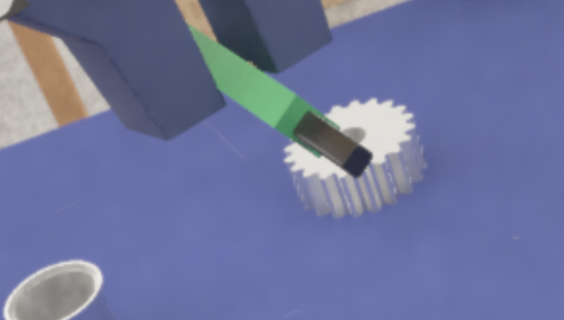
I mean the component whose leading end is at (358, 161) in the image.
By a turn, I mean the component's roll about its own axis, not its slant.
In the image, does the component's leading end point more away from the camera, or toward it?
Toward

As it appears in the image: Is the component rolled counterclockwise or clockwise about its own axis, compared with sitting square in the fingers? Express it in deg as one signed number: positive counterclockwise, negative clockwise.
30
